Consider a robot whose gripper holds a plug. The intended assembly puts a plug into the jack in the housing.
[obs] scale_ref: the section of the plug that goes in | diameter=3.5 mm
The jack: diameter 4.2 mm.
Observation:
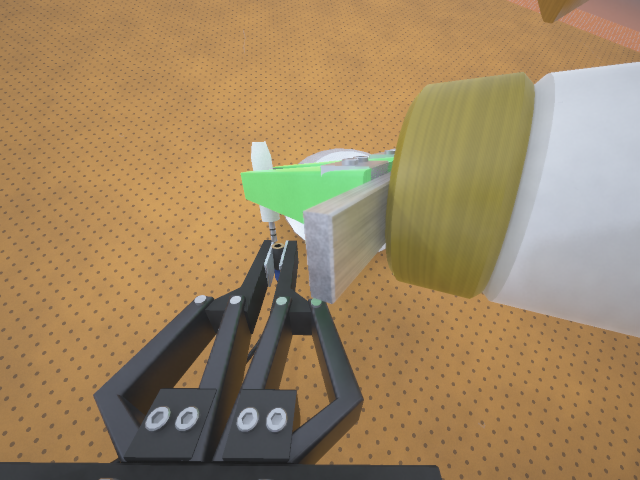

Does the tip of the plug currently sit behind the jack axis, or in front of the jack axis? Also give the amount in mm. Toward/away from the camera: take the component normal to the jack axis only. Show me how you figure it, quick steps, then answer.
Tip at (274, 241), jack at (277, 245)
Gap along the axis ≈ 0.2 mm
Pushed straight in, it lands at (274, 241)
Its miss has a component of 4.1 px away from the viewer
Scale that way ≈ 0.75 px/mm
Offset = 4.1 / 0.75 = 5.5 mm
So: Behind, 5.5 mm
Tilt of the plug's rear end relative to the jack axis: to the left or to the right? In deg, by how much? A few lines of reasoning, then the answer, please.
Tip at (274, 241)
50 mm back along its center line: (260, 151)
If it were straight, that would be at (265, 152)
The difference has a component of 5.7 px to the left
At about 2.06 px/mm, that's 5.7 / 2.06 = 2.8 mm
Its rear end leans asin(2.8 / 50) = 3° that way, so its tip points to the right
So: Left, 3°
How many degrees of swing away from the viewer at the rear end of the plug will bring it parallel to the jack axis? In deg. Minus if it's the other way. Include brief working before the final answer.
If it were straight, the plug would be seen about 64° from end-on
It's seen about 67° from end-on
Its rear end leans 67 - 64 = 3° away from the viewer, so its tip points toward the viewer
So: -3
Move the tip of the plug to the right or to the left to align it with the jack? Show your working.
Tip at (274, 241), jack at (277, 245)
Gap along the axis ≈ 0.2 mm
Pushed straight in, it lands at (274, 241)
Its miss has a component of 3.0 px to the left
Scale that way ≈ 1.74 px/mm
Offset = 3.0 / 1.74 = 1.7 mm
So: Right
